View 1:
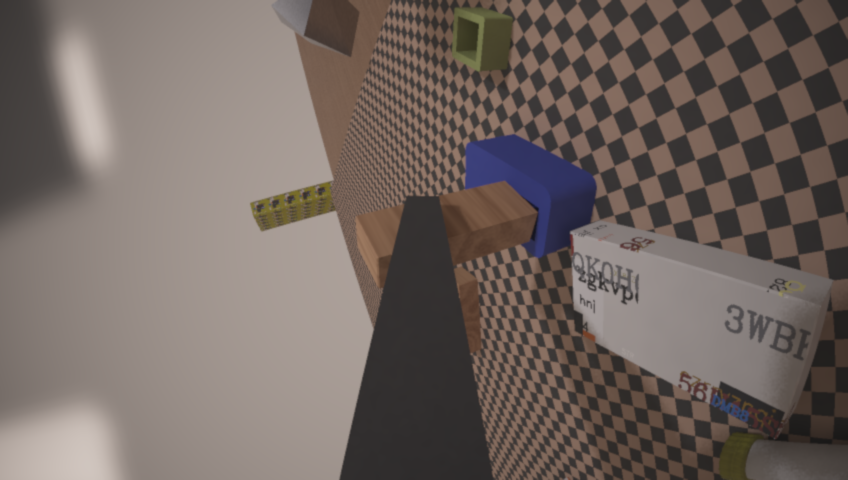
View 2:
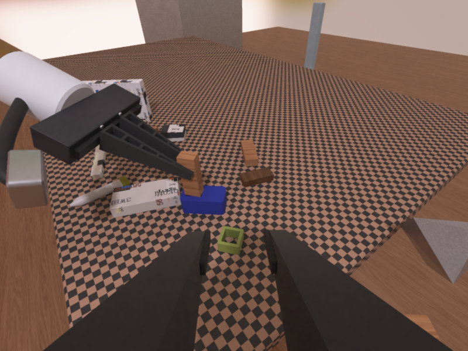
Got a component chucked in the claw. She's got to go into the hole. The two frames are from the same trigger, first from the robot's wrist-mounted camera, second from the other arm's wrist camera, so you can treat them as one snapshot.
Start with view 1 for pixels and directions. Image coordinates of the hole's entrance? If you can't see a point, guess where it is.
[519, 212]
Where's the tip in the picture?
[518, 210]
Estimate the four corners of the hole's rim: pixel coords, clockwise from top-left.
[503, 183], [539, 208], [534, 241], [501, 215]
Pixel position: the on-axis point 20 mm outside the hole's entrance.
[476, 224]
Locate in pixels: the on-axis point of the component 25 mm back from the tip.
[464, 225]
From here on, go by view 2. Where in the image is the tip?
[194, 192]
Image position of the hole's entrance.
[194, 192]
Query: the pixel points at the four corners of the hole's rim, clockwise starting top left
[187, 188], [203, 188], [201, 196], [185, 195]
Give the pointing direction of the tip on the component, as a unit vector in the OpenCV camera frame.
[0.03, 0.76, 0.65]
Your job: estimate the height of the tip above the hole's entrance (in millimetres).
0.4
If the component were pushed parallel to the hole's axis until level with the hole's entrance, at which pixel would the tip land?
[194, 192]
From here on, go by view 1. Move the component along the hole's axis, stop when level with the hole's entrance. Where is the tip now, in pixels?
[518, 210]
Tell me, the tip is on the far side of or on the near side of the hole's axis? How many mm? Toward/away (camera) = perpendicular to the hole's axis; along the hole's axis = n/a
0.3 mm to the near side
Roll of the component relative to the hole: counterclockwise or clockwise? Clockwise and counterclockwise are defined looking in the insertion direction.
Clockwise
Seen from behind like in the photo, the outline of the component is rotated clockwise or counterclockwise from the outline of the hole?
clockwise
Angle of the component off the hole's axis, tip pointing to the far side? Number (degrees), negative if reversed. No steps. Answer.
0.7
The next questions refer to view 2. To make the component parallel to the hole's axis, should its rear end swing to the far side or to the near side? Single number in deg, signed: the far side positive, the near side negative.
1.4
